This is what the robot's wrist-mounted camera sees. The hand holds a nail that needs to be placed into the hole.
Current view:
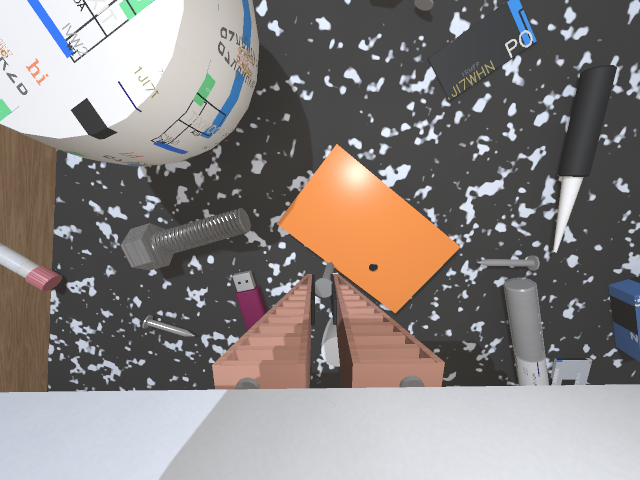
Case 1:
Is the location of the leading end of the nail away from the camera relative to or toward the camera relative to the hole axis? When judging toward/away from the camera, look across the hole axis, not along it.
Toward
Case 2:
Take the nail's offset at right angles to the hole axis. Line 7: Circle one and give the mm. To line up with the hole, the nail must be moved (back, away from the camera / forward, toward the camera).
Back, away from the camera, 11.7 mm
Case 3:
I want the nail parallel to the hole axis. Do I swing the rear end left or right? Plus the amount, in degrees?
Right, 6°
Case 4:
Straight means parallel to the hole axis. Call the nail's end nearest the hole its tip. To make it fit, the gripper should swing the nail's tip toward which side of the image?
Left
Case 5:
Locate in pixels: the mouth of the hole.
[373, 267]
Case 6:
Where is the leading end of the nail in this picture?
[331, 262]
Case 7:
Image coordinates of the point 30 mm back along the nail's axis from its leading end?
[325, 283]
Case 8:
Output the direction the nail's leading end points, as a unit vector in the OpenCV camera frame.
[0.14, -0.26, 0.96]
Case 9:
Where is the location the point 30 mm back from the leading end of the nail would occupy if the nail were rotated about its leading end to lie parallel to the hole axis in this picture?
[331, 283]
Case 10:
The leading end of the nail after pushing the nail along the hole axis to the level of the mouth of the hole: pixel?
[331, 258]
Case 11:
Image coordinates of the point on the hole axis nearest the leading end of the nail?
[375, 272]
